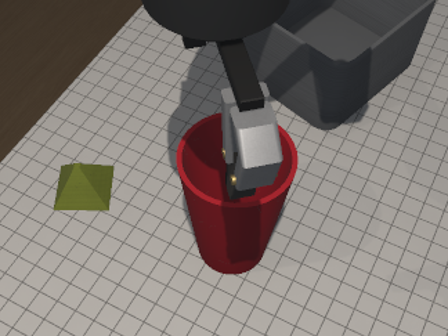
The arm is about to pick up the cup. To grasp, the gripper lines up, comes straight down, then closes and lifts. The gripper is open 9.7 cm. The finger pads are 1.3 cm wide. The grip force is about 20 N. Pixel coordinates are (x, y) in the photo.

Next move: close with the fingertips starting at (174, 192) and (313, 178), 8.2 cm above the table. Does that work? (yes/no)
yes
